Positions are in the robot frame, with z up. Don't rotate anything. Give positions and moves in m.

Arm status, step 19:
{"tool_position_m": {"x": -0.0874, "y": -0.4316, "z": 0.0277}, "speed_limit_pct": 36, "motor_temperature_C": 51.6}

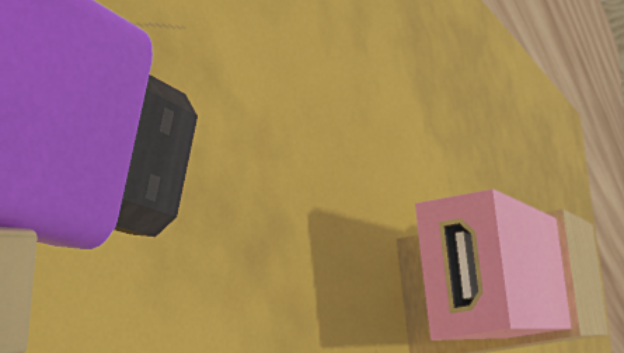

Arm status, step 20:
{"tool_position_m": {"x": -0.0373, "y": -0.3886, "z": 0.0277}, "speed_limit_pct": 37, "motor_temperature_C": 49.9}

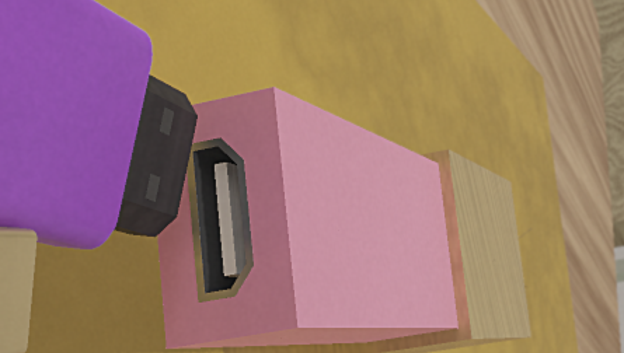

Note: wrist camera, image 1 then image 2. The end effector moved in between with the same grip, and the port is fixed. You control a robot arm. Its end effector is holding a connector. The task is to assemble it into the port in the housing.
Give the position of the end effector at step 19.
{"x": -0.0874, "y": -0.4316, "z": 0.0277}

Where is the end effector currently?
{"x": -0.0373, "y": -0.3886, "z": 0.0277}
